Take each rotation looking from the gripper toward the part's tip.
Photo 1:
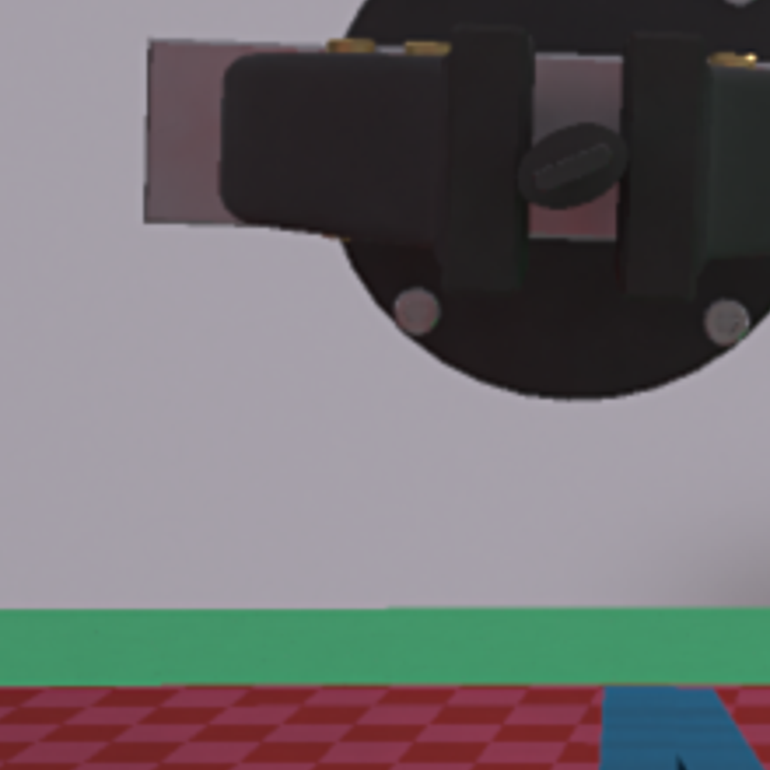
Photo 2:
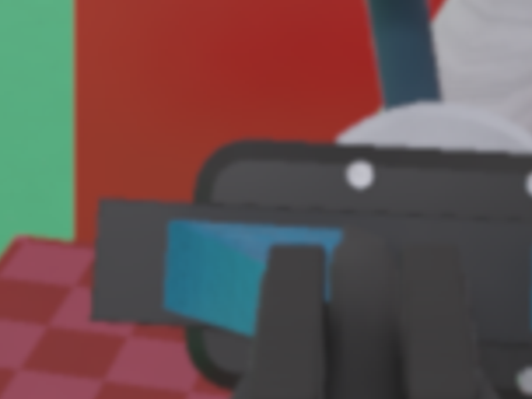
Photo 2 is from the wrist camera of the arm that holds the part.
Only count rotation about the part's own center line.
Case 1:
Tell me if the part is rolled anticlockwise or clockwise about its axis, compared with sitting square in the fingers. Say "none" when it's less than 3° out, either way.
Clockwise

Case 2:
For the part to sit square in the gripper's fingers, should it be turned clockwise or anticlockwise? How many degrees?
Anticlockwise, 25°
